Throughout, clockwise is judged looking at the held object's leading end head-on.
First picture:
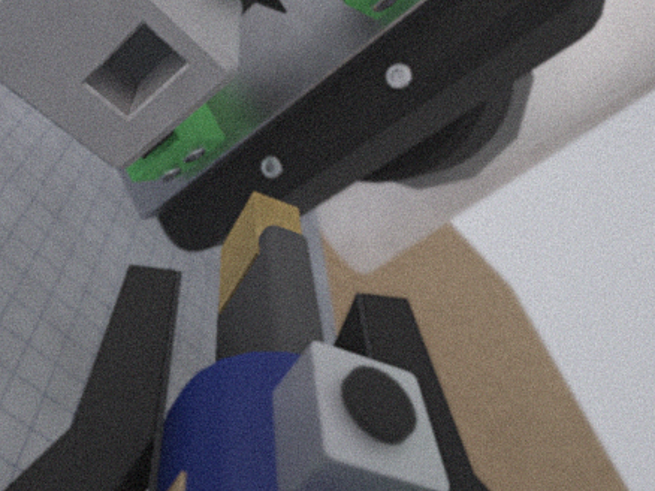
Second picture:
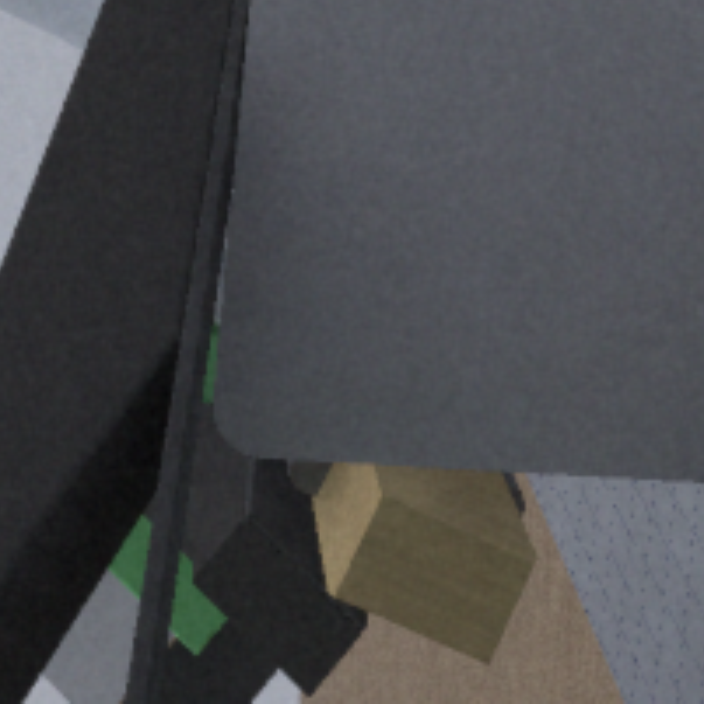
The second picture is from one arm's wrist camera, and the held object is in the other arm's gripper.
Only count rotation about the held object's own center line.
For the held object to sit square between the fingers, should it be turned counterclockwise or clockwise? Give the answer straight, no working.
Clockwise

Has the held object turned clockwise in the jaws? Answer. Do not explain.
No
